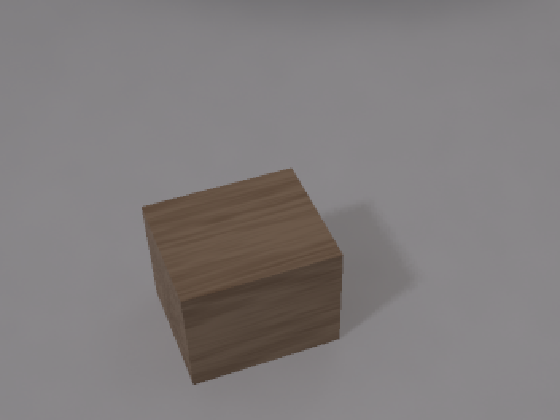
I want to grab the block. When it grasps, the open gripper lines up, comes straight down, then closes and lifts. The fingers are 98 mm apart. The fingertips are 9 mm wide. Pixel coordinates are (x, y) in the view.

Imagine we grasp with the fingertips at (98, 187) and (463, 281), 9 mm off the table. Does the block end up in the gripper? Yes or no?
No
